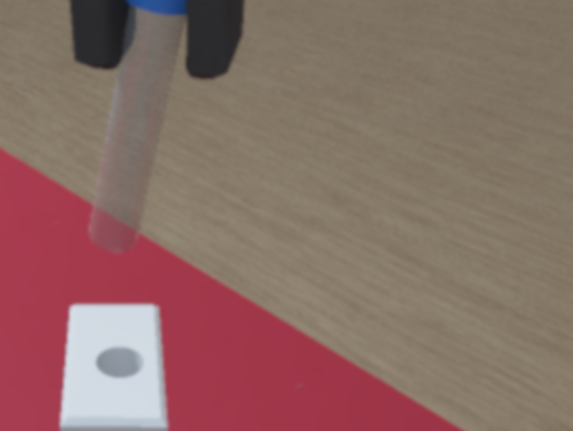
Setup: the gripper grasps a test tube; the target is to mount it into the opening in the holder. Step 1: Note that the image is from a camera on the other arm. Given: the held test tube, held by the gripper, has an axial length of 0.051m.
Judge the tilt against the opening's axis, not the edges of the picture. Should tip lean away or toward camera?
toward
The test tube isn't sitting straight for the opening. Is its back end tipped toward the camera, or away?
Toward
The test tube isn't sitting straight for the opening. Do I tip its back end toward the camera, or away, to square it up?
Away
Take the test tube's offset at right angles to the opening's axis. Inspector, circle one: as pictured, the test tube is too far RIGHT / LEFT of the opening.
Left
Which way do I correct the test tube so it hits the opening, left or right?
right
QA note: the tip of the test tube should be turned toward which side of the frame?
Right
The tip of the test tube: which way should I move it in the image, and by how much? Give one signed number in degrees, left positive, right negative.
-10°
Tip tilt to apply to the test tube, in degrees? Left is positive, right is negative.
-10°
